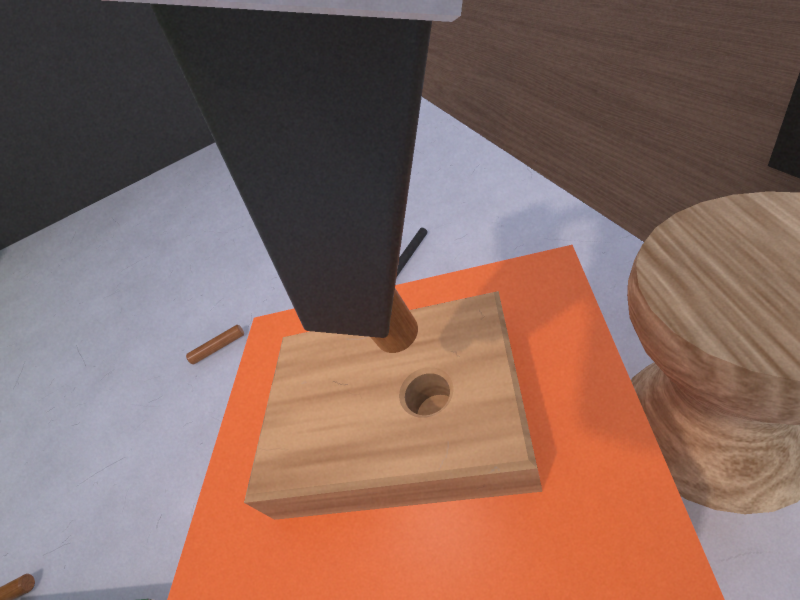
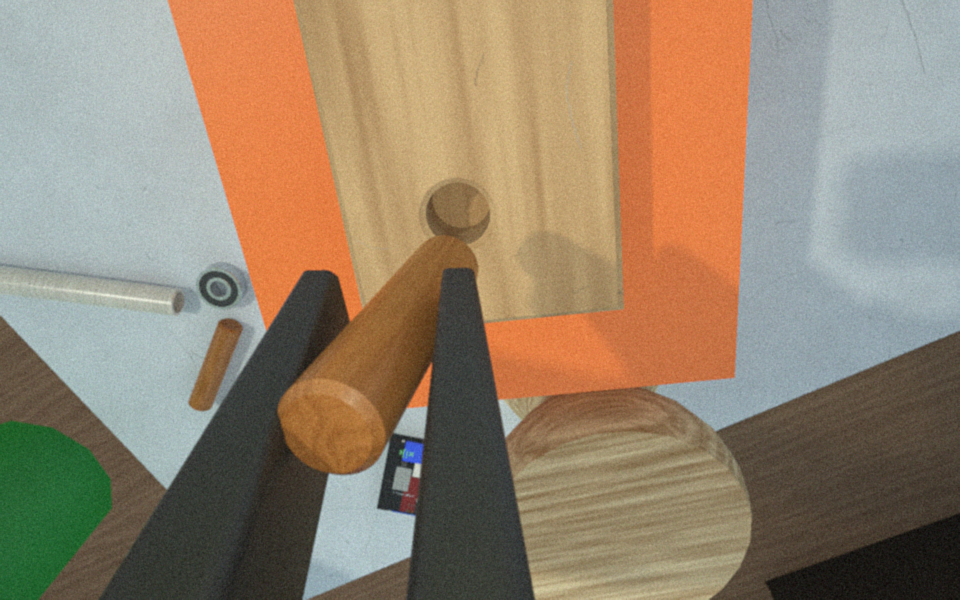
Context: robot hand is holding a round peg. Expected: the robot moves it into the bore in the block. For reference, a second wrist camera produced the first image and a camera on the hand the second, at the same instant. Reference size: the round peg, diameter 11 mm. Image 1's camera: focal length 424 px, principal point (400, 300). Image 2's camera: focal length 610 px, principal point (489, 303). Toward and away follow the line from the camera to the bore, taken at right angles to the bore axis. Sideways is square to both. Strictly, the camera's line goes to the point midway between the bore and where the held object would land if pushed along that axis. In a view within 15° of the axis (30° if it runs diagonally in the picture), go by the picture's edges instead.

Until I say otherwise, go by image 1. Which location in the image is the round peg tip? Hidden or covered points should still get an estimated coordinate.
(397, 334)
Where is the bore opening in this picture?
(425, 391)
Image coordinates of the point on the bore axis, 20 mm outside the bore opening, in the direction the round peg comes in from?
(404, 352)
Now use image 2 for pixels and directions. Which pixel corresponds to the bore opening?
(457, 216)
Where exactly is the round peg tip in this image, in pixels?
(447, 265)
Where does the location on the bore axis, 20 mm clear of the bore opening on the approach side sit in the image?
(450, 247)
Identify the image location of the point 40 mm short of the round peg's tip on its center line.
(359, 388)
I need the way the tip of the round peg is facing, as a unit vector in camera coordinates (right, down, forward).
[0.17, -0.39, 0.91]
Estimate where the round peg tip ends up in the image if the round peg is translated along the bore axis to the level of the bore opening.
(458, 219)
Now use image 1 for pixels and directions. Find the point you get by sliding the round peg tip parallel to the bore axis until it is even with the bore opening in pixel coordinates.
(427, 391)
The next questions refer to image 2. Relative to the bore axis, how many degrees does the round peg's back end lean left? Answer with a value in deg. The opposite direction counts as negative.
9
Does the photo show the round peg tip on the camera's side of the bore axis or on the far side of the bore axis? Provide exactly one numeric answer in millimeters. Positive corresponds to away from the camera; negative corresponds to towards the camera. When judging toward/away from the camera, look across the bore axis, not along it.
1
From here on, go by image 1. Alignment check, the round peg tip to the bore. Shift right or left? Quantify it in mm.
Left, 1 mm
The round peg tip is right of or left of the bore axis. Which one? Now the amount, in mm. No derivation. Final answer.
Right, 1 mm
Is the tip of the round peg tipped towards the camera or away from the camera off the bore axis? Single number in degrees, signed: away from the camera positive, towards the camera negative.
7
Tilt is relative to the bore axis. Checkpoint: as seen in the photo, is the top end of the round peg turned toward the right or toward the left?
left
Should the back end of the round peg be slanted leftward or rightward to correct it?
It should be slanted rightward.
